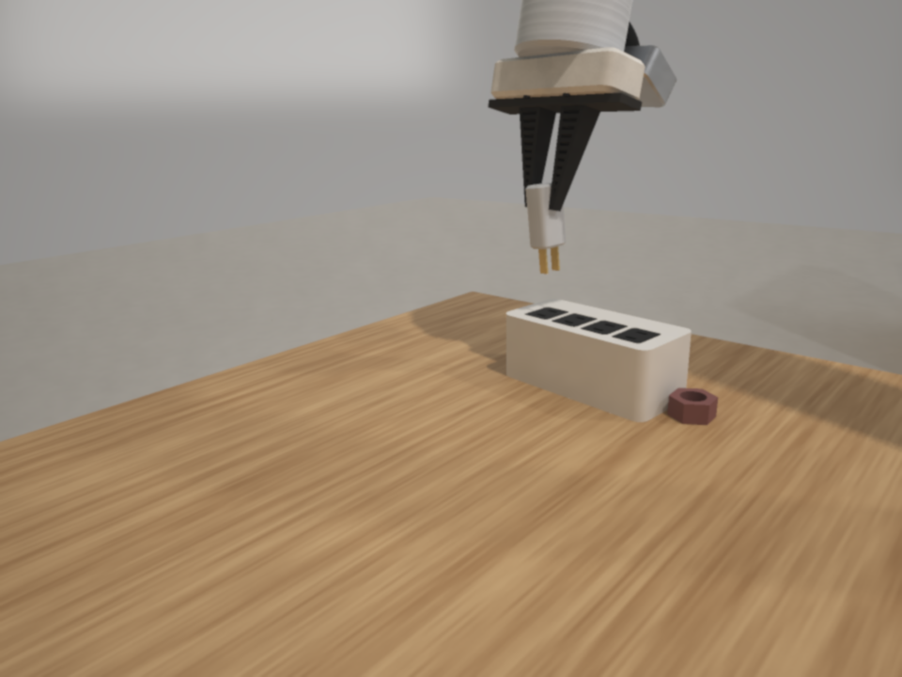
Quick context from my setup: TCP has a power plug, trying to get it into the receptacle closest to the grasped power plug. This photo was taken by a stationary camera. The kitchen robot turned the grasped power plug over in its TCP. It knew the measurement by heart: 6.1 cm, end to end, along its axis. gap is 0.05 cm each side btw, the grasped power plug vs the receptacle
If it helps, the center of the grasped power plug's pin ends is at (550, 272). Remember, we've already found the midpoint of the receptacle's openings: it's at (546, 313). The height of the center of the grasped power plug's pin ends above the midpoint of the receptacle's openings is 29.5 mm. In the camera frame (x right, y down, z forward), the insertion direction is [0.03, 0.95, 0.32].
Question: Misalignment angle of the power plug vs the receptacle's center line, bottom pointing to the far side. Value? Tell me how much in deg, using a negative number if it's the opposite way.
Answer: -3
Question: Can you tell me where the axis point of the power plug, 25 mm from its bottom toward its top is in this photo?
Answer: (547, 236)
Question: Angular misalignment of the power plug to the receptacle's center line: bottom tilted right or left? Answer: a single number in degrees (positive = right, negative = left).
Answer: 5
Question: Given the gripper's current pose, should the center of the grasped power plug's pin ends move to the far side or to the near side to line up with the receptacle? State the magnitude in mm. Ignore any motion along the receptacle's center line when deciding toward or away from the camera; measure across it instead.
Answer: Can't tell exactly from this view: somewhere between 7 mm to the near side and 4 mm to the far side. I'd look again from closer, or from another side.
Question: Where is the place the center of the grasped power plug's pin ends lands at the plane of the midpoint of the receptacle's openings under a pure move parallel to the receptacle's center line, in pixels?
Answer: (549, 311)
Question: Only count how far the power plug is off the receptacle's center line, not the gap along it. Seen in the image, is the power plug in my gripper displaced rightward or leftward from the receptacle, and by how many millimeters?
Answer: Rightward, 2 mm
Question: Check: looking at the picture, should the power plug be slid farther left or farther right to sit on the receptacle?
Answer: Farther left
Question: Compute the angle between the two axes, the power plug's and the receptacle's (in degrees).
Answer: 6
